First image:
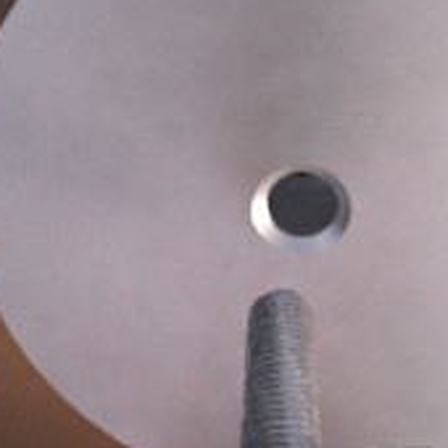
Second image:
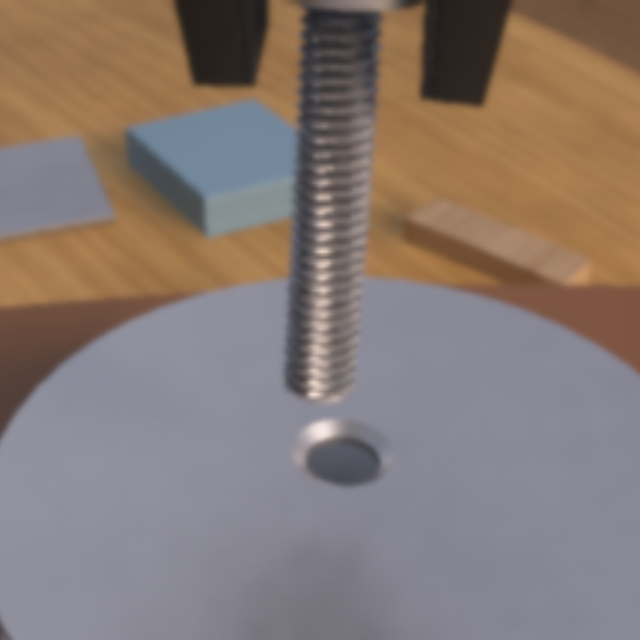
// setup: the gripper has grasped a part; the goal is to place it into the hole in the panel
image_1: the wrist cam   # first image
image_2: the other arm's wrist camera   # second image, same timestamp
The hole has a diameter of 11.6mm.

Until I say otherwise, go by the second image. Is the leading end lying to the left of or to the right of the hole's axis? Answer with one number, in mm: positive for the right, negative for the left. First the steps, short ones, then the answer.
Leading end at [318, 387], hole at [343, 452]
Gap along the axis ≈ 17.7 mm
Pushed straight in, it lands at [313, 482]
Its miss has a component of 28.2 px to the left
Scale that way ≈ 6.71 px/mm
Offset = 28.2 / 6.71 = 4.2 mm
=> -4.2
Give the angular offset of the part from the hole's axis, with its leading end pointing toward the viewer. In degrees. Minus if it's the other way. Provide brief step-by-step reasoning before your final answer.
If it were straight, the part would be seen about 53° from end-on
It's seen about 59° from end-on
Its back end leans 59 - 53 = 6° away from the viewer, so its leading end points toward the viewer
=> +6
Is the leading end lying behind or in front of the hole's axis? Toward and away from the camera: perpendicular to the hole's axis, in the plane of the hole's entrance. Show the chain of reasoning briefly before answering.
The second image: leading end at [318, 387], hole at [343, 452]
The first image: leading end at [280, 316], hole at [302, 210]
Let g be the gap along the axis, d the offset away from the second image's camera, and s the offset to the right in the second image
s ≈ -4.2 mm
In the second image it looks 8.6 mm out along the axis: 0.76 g + 0.65 d + 0.01 s = 8.6
In the first image it looks 15.4 mm out along the axis: 0.48 g - 0.87 d - 0.08 s = 15.4
Solving: g = 17.8 mm, d = -7.5 mm
=> in front
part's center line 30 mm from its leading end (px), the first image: [280, 429]
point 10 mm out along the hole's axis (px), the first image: [302, 243]
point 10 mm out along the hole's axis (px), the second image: [347, 400]
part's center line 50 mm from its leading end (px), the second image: [340, 30]
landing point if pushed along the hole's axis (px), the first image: [281, 254]
